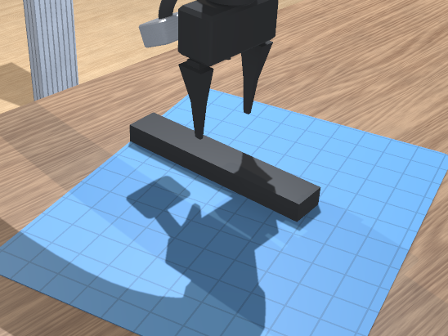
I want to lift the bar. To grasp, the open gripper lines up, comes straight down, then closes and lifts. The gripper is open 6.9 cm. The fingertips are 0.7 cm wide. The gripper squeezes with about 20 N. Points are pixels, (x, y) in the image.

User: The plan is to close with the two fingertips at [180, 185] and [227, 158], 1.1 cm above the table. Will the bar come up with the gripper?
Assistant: No.
